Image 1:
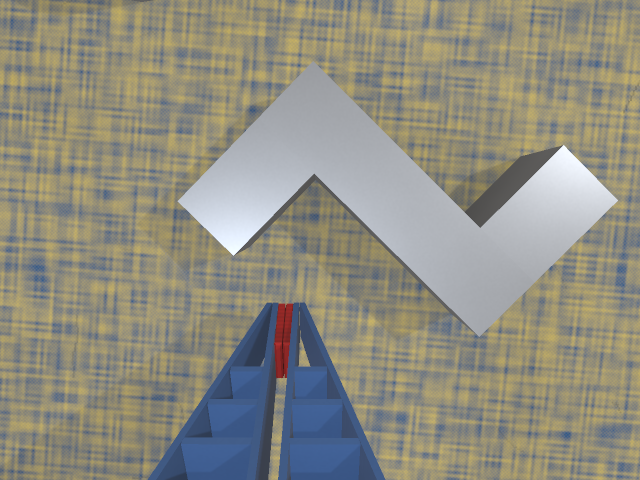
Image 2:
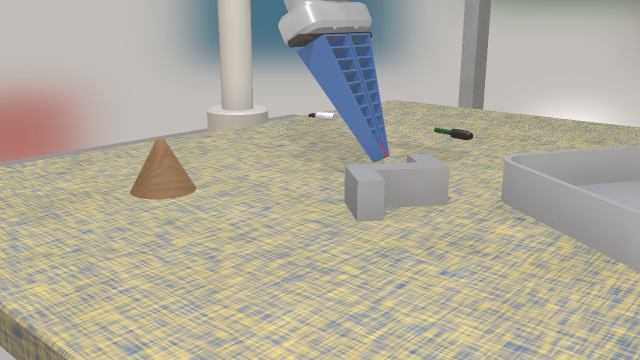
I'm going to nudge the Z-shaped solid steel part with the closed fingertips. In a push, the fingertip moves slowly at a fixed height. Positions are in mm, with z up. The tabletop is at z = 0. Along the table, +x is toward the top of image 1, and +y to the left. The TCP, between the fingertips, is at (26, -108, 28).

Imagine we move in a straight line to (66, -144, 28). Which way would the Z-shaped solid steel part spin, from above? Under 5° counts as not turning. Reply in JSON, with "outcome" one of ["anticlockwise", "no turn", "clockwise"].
{"outcome": "no turn"}
